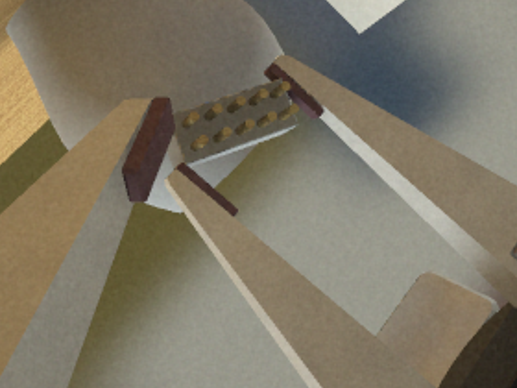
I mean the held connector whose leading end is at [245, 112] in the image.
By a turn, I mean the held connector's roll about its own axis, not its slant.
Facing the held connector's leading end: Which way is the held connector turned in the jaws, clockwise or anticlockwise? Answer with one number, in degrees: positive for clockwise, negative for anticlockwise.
+28
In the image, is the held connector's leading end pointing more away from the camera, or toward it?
Toward
